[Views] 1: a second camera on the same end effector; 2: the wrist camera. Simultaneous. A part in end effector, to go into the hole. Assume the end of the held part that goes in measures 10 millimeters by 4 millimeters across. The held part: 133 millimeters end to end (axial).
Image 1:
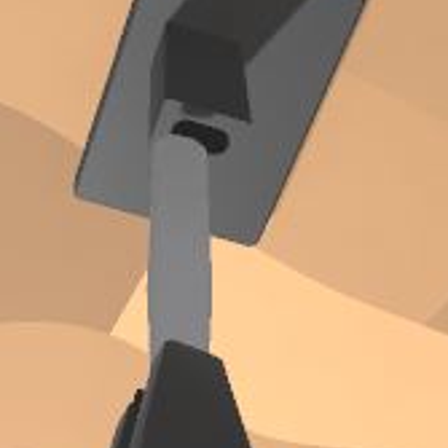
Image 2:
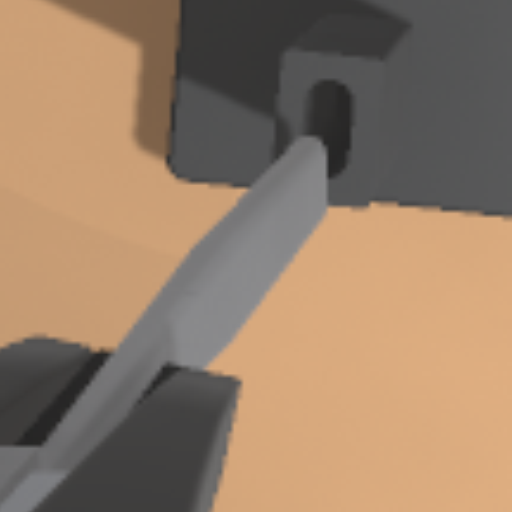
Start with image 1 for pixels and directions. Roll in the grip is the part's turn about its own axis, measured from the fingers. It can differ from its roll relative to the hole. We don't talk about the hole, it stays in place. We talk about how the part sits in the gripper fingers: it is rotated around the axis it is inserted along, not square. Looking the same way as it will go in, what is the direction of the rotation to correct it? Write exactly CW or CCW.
CW
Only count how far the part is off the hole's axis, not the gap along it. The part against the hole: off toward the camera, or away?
toward the camera
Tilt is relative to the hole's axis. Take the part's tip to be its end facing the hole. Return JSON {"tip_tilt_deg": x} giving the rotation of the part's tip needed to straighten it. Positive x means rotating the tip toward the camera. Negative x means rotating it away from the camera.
{"tip_tilt_deg": 3}
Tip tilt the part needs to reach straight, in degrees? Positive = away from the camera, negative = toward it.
-3°
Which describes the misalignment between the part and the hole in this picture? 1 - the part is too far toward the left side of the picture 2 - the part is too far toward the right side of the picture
1
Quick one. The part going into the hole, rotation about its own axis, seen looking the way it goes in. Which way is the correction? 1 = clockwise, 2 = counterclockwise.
1
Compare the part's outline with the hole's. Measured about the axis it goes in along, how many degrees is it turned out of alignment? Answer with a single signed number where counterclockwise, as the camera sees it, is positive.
+8 degrees
